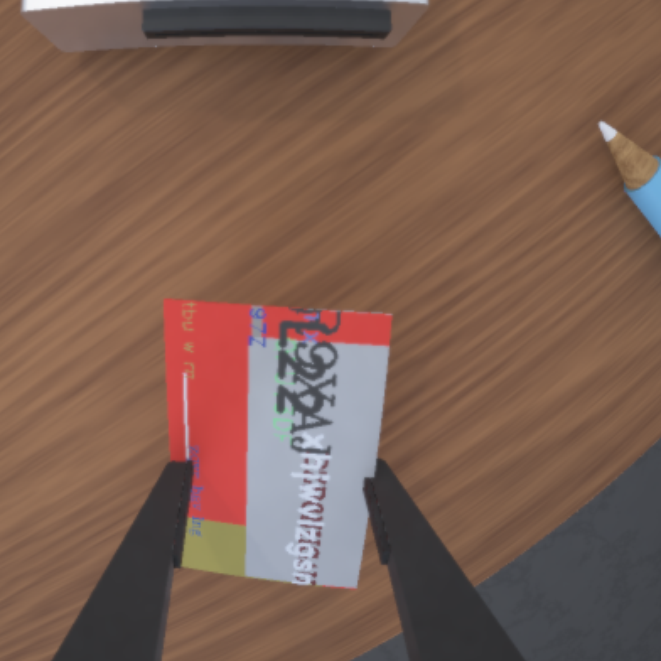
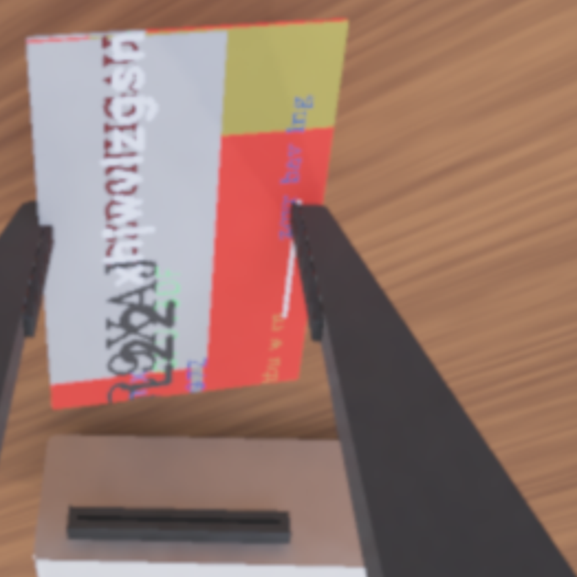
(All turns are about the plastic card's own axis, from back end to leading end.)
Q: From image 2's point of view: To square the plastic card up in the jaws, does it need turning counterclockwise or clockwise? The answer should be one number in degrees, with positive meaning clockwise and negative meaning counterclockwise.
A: 11
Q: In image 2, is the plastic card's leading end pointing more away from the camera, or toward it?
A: Away
